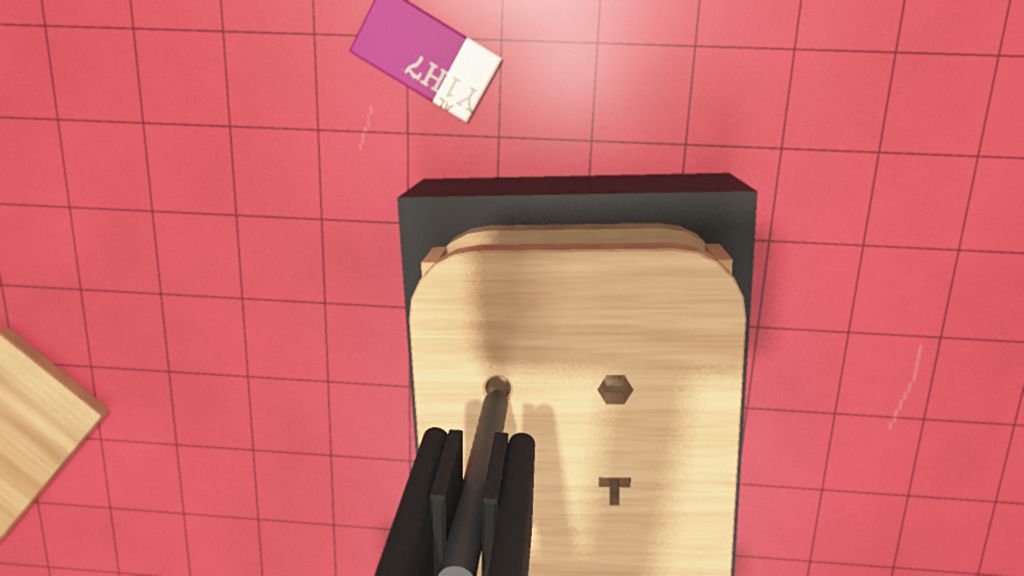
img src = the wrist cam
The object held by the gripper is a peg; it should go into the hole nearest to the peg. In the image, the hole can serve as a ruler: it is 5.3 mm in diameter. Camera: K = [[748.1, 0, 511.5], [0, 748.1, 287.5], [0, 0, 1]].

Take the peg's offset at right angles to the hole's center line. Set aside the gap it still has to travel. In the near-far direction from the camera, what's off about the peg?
It's too far from the camera.
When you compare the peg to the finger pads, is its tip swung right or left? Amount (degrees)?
0°
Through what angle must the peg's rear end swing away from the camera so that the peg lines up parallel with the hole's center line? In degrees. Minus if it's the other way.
0
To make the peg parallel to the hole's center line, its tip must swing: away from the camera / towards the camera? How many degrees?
0°
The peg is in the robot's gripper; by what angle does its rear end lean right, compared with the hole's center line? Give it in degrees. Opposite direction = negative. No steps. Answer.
0
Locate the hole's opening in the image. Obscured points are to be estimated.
(497, 389)
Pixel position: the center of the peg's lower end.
(497, 396)
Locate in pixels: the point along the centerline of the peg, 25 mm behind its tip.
(483, 459)
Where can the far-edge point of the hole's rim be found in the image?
(495, 400)
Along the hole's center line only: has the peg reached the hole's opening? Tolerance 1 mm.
yes
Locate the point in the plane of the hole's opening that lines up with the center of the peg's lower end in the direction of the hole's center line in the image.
(497, 396)
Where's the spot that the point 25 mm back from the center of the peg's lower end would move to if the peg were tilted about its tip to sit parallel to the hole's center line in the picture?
(482, 458)
